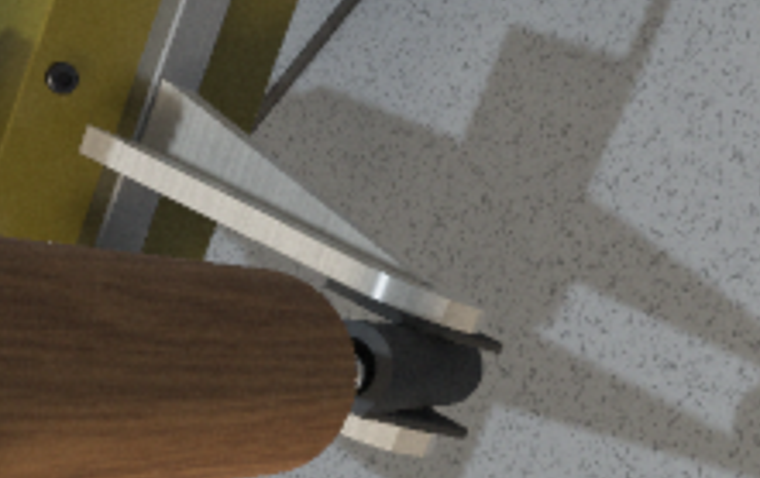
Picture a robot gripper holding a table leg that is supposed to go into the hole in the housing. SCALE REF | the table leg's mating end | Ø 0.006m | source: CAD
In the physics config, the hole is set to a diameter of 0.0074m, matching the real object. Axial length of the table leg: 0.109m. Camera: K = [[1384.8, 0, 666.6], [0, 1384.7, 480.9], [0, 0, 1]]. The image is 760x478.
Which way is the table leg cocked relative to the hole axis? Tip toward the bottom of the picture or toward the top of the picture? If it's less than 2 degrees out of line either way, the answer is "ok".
ok

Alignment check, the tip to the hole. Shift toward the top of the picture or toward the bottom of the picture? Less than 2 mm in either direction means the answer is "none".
none
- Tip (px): (340,371)
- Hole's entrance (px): (346,366)
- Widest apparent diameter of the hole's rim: 62 px
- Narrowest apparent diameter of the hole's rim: 59 px
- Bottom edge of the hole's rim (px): (347,397)
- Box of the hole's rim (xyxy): [317, 335, 376, 397]
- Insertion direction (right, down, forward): [0.14, -0.08, 0.99]
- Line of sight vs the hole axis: 21 degrees
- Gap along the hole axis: 2.7 mm
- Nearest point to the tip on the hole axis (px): (338,366)
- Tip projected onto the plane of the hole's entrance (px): (348,371)
